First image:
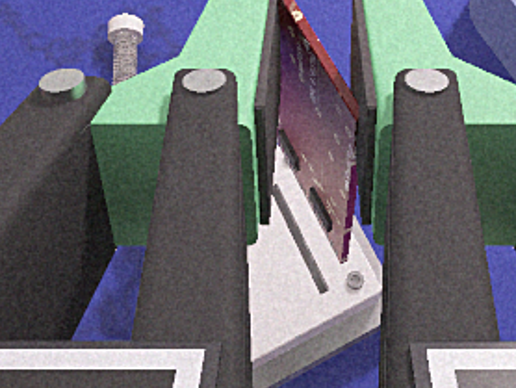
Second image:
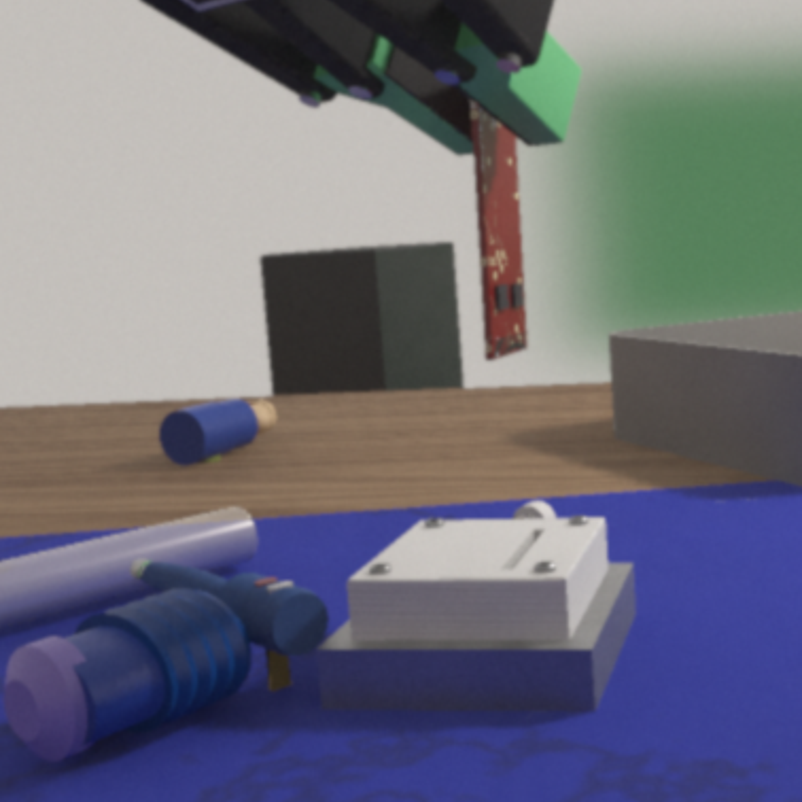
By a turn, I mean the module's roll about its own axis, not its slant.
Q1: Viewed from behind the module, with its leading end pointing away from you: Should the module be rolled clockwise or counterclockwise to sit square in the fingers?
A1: clockwise
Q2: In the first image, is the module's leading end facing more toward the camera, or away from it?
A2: away
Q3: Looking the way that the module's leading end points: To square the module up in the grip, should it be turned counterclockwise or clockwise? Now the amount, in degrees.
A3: 27 degrees clockwise
